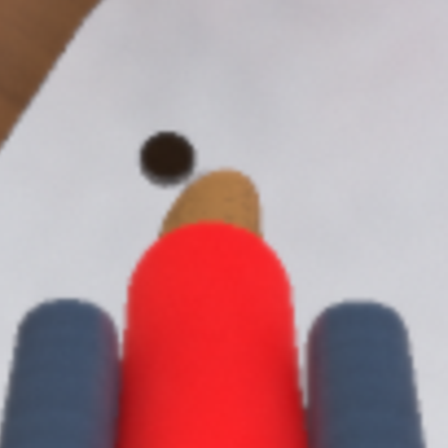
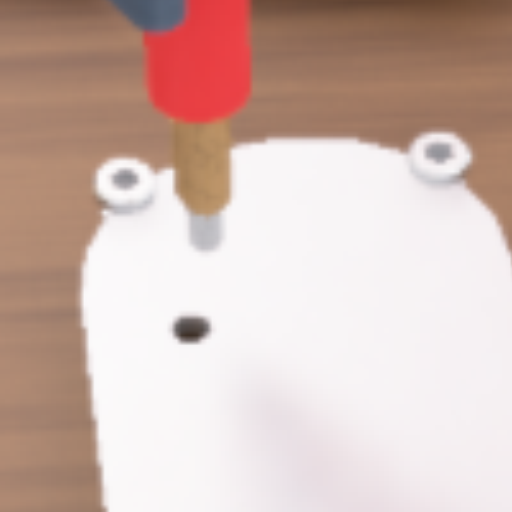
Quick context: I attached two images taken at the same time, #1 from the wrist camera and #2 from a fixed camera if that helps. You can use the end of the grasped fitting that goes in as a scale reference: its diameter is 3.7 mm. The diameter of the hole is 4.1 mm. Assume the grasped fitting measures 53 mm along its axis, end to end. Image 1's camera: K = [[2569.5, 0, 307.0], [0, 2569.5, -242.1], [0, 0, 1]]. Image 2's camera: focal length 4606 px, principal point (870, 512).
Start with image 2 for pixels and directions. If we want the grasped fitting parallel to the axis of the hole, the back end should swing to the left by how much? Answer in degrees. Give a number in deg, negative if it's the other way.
0

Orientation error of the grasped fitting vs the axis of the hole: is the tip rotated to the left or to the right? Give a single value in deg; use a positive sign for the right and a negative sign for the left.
0

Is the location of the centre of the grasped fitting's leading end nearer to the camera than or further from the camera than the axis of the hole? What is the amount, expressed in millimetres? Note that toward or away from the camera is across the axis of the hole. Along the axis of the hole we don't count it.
Further, 2.2 mm

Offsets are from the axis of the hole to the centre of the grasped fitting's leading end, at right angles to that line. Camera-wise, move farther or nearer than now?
Nearer

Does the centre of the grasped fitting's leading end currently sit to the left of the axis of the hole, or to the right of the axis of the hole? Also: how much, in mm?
Right, 1.9 mm

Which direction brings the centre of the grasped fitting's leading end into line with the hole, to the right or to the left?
Left

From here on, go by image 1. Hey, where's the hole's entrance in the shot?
(167, 159)

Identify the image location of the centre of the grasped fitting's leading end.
(207, 193)

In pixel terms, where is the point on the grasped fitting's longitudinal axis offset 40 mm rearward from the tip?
(211, 431)

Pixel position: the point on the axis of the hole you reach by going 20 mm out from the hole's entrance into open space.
(162, 251)

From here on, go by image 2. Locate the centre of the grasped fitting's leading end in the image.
(206, 241)

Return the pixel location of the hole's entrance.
(191, 328)

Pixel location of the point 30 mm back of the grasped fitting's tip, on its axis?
(195, 15)

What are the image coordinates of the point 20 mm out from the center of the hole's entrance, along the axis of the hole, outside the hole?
(182, 185)

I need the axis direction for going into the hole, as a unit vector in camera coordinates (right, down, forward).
[-0.07, 0.65, 0.75]

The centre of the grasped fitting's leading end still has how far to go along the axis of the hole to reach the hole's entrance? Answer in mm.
10.0 mm

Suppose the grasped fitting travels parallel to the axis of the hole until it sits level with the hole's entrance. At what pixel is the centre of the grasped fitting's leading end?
(209, 311)

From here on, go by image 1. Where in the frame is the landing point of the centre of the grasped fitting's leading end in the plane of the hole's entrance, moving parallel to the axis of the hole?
(208, 151)
